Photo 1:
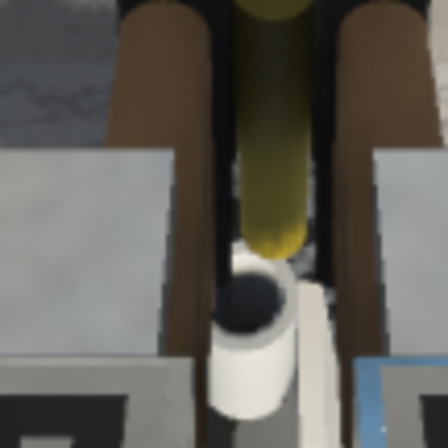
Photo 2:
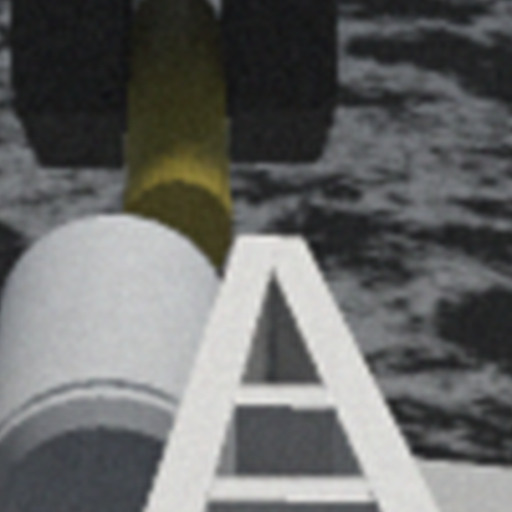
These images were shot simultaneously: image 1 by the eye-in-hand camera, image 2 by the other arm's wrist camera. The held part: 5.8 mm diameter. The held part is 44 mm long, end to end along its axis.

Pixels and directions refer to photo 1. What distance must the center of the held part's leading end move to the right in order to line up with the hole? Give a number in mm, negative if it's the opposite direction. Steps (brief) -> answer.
Tip at (273, 228), hole at (242, 295)
Gap along the axis ≈ 15.8 mm
Pushed straight in, it lands at (273, 288)
Its miss has a component of 31.1 px to the right
Scale that way ≈ 10.32 px/mm
Offset = 31.1 / 10.32 = 3.0 mm
So: -3.0
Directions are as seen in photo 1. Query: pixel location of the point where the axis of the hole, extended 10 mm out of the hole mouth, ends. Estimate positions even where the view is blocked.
(240, 258)
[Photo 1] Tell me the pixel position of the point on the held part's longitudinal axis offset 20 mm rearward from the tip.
(273, 132)
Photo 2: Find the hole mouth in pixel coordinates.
(114, 325)
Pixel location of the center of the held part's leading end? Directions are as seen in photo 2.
(177, 233)
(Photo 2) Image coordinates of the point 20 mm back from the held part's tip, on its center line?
(177, 127)
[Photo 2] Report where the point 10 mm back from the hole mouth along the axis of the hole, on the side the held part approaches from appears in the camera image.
(117, 258)
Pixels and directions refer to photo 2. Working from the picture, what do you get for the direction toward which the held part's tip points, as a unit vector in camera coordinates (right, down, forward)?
[0.09, 0.38, -0.92]
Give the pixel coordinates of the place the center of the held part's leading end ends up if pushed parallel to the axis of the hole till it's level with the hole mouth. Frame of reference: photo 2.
(178, 336)
